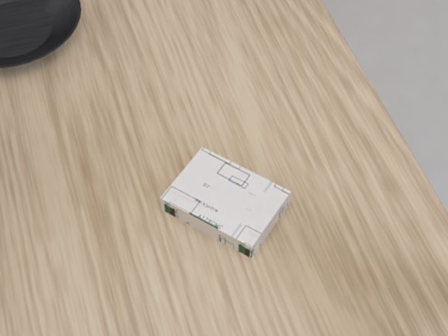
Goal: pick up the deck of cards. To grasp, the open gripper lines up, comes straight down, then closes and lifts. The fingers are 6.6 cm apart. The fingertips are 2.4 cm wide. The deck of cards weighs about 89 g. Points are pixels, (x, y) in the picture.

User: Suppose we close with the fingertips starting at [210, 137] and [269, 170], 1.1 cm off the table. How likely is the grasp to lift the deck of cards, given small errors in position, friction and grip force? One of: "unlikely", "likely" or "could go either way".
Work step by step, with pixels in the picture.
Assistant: Way in: clear.
Between the pads: nothing. They close 0.3 cm to the side of it.
Answer: unlikely
